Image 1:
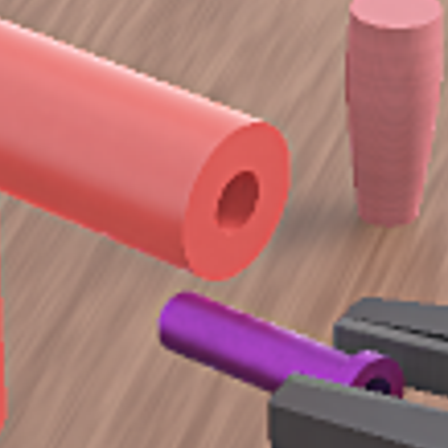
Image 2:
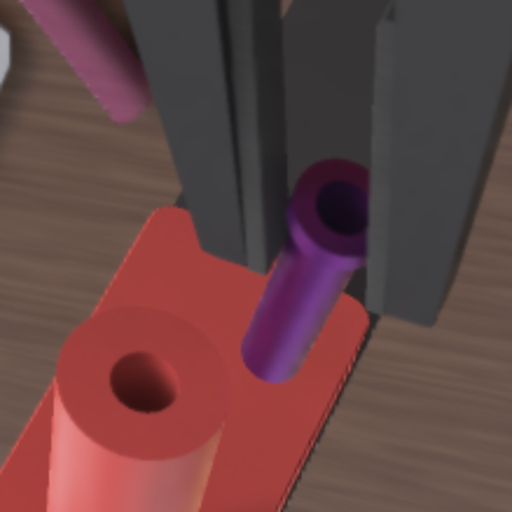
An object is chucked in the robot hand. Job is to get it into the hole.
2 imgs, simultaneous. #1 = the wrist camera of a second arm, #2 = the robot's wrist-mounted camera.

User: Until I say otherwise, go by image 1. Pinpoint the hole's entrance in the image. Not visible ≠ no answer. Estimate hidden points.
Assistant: (237, 202)

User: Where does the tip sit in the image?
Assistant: (180, 321)

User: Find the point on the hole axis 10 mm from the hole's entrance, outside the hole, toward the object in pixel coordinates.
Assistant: (316, 234)

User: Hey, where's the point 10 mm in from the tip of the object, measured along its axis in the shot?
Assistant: (252, 350)

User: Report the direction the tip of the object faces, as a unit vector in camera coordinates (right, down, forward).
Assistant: [-0.70, -0.32, 0.64]

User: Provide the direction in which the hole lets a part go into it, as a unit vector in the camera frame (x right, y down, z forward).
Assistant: [-0.76, -0.36, 0.53]

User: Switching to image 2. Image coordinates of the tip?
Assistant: (272, 352)

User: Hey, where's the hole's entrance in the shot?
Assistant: (144, 382)

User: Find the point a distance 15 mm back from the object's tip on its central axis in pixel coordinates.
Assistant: (310, 276)

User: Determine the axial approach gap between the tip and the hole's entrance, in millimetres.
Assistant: 0.6

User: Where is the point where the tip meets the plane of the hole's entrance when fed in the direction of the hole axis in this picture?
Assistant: (271, 356)

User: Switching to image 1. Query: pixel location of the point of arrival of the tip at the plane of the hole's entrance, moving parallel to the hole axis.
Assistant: (176, 319)

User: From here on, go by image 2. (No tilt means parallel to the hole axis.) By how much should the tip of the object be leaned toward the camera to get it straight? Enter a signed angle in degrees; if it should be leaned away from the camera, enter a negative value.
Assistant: 7°

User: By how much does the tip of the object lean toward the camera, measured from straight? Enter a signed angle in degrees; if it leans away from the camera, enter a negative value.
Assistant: -7°

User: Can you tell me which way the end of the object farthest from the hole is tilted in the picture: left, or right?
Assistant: Right

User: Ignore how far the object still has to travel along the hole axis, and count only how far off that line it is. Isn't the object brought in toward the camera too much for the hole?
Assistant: No

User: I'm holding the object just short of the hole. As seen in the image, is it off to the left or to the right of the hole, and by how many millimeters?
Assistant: To the right, 11.3 mm

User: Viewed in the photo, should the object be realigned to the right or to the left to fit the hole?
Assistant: Left

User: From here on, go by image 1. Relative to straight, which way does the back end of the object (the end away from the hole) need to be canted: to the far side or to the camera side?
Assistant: Far side

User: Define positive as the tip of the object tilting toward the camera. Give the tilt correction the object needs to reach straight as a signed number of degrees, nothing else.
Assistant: 8

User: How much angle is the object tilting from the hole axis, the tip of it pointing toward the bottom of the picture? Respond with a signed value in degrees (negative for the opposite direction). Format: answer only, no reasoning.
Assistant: +1
